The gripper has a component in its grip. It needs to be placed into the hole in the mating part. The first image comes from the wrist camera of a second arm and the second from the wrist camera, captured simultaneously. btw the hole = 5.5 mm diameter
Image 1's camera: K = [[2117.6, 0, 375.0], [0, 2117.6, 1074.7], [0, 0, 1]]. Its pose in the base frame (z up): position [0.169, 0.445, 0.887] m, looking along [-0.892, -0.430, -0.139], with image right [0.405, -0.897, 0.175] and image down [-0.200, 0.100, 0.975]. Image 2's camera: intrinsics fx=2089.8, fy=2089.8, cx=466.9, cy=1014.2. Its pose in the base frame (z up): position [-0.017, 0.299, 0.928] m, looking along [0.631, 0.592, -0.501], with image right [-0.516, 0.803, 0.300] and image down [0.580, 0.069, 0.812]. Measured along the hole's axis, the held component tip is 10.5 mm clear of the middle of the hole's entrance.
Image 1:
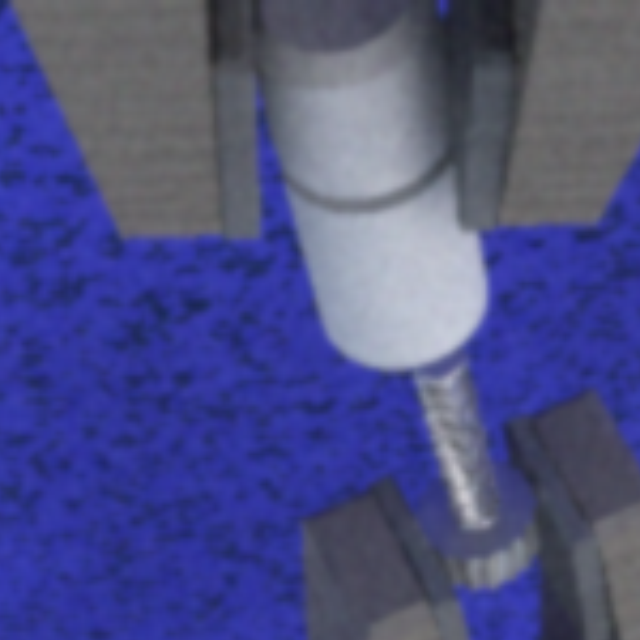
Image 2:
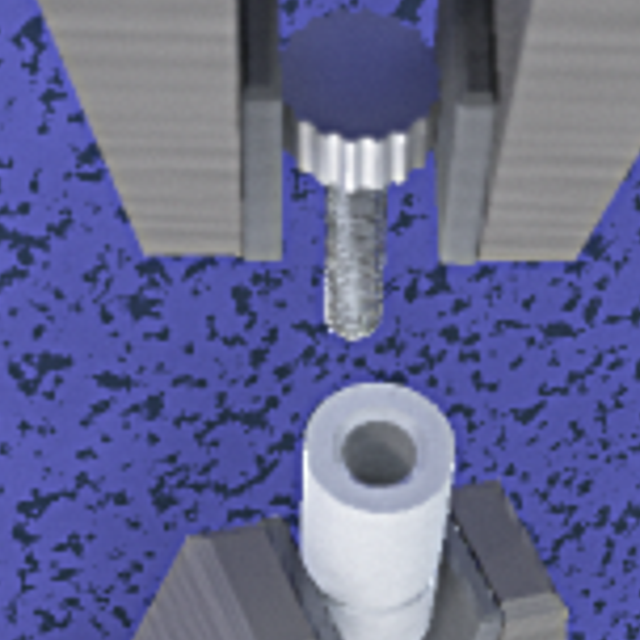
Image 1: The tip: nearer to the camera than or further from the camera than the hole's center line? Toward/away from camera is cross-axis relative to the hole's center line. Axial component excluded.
Further

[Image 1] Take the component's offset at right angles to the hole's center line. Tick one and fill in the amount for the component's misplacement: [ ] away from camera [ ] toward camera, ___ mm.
Away from camera, 4 mm

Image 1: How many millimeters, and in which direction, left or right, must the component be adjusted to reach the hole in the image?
1 mm, left

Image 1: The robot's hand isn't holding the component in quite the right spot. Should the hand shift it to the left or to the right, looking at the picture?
It should shift it to the left.

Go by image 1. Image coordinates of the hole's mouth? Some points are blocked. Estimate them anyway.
(403, 300)

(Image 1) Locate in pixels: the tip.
(438, 358)

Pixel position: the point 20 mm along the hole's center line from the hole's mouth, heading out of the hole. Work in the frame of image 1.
(445, 488)

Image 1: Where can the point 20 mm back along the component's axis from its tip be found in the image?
(479, 524)

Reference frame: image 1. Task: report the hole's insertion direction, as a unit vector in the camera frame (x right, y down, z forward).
[-0.17, -0.36, -0.92]

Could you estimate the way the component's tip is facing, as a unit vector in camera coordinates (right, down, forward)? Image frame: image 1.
[-0.19, -0.34, -0.92]

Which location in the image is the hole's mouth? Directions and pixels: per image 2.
(380, 447)

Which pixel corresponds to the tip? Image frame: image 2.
(353, 315)

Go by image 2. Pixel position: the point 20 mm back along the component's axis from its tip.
(358, 98)

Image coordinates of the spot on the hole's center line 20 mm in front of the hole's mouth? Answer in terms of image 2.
(397, 265)

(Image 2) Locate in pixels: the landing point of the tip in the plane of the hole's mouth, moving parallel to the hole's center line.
(347, 407)

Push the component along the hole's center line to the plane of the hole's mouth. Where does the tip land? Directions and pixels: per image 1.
(416, 250)

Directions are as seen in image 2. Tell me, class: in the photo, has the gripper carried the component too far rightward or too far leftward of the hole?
It has carried it too far leftward.

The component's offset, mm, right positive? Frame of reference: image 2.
-3 mm
